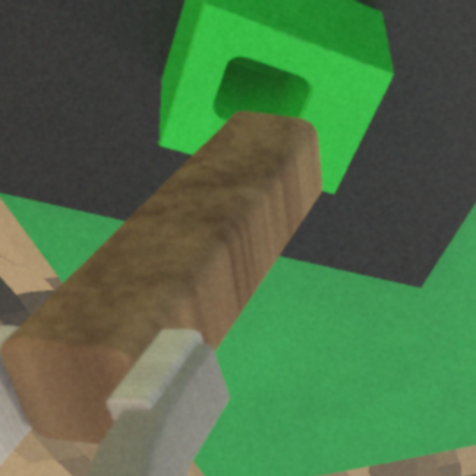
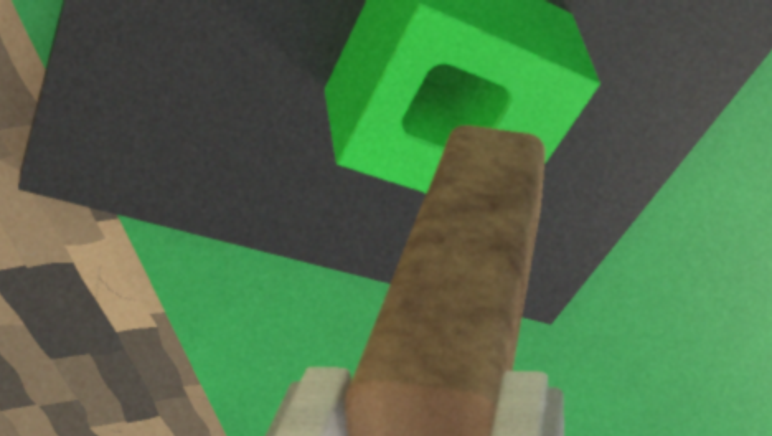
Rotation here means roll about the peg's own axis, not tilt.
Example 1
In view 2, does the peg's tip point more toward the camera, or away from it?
away

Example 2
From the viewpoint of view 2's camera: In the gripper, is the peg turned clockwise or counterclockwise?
clockwise
